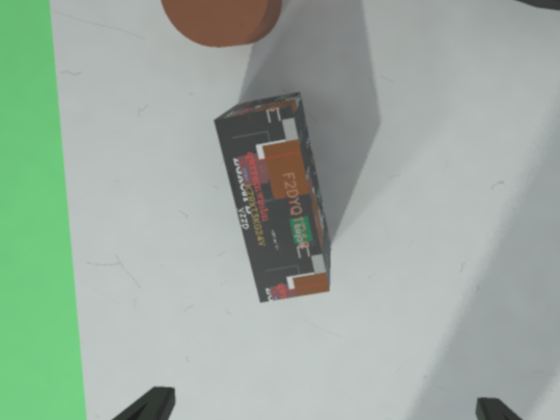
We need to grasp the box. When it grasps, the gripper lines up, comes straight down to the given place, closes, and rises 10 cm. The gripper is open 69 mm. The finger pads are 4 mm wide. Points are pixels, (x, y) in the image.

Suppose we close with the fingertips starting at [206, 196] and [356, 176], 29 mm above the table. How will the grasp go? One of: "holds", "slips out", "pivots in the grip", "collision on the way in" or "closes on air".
holds
